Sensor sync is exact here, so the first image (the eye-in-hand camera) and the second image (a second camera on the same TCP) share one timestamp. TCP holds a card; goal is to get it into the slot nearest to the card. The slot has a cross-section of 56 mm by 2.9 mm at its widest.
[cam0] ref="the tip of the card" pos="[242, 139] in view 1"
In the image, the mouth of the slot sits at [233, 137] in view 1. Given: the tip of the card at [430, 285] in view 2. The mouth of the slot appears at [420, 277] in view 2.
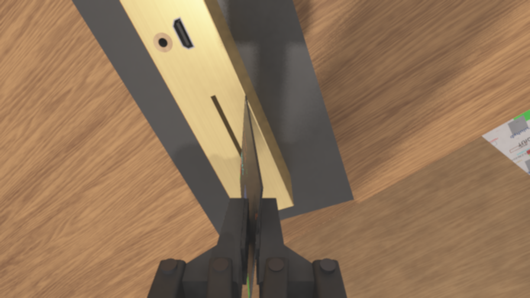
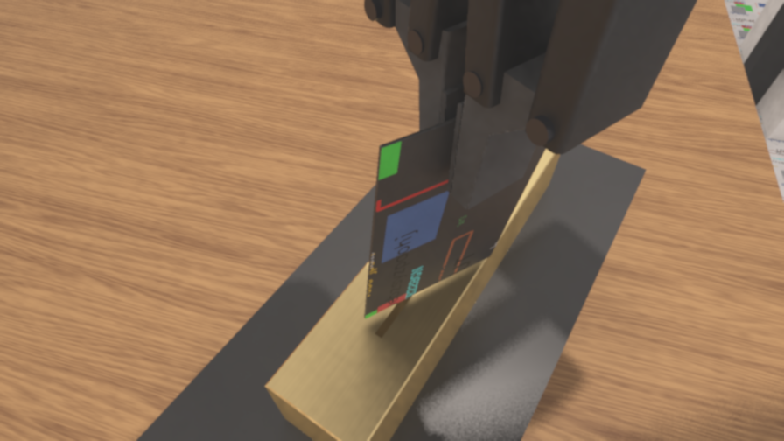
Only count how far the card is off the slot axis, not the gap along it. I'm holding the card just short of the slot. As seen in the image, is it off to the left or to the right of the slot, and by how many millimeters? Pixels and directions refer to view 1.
To the right, 6 mm
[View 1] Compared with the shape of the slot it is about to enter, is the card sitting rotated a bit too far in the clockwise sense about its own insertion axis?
Yes
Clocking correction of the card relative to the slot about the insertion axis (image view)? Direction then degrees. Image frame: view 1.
CCW 26 deg
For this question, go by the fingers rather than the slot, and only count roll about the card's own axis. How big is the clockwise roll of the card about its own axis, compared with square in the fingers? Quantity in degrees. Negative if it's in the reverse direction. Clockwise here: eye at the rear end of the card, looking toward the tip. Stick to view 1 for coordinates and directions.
5
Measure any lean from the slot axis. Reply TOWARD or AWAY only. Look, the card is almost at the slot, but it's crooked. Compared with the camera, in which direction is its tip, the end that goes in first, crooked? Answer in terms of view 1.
AWAY
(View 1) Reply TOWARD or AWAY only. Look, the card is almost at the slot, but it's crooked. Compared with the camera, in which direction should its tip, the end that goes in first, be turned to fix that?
TOWARD
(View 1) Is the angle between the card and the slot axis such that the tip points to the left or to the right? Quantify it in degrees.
Left, 6°
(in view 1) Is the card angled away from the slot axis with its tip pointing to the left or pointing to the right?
Left
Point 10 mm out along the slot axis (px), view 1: [231, 146]
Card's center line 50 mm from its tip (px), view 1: [248, 190]
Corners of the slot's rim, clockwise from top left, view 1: [210, 96], [215, 94], [253, 173], [249, 175]
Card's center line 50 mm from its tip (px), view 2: [457, 204]
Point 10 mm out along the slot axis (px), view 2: [422, 262]
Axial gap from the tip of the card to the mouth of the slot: 2 mm
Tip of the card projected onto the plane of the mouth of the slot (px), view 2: [430, 288]
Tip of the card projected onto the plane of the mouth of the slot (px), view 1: [243, 138]
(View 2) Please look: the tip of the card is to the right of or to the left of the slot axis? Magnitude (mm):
Right, 4 mm
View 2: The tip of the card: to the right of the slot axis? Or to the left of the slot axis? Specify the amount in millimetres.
Right, 4 mm
